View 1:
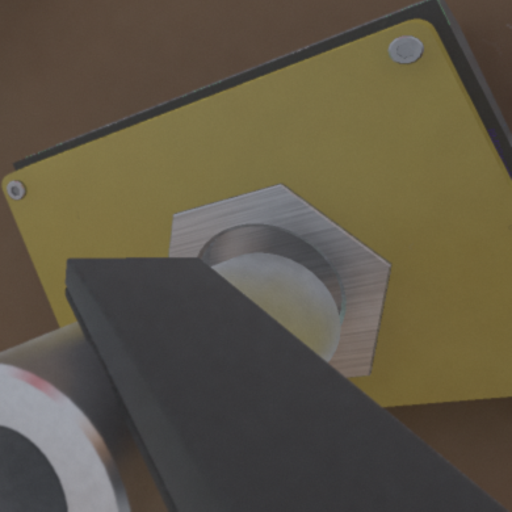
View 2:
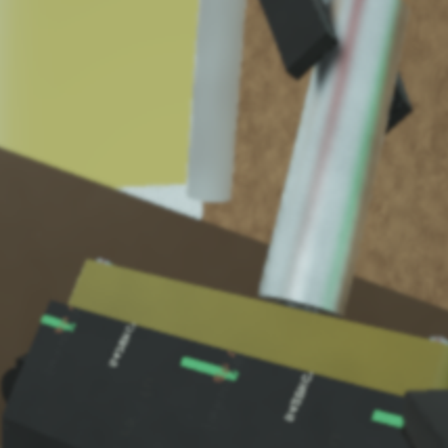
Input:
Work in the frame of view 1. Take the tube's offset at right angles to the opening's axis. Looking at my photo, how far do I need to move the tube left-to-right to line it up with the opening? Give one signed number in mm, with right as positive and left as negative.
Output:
-3 mm

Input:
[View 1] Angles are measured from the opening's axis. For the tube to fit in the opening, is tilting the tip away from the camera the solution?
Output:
No

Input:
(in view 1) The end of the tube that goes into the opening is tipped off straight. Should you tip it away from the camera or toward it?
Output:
toward

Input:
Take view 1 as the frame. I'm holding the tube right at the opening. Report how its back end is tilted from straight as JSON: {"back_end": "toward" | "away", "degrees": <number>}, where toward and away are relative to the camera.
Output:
{"back_end": "toward", "degrees": 8}

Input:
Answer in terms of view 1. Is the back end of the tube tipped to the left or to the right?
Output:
left

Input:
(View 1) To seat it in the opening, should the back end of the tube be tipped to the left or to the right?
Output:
right

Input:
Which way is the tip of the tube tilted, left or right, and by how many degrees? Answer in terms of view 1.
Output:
Right, 7 degrees
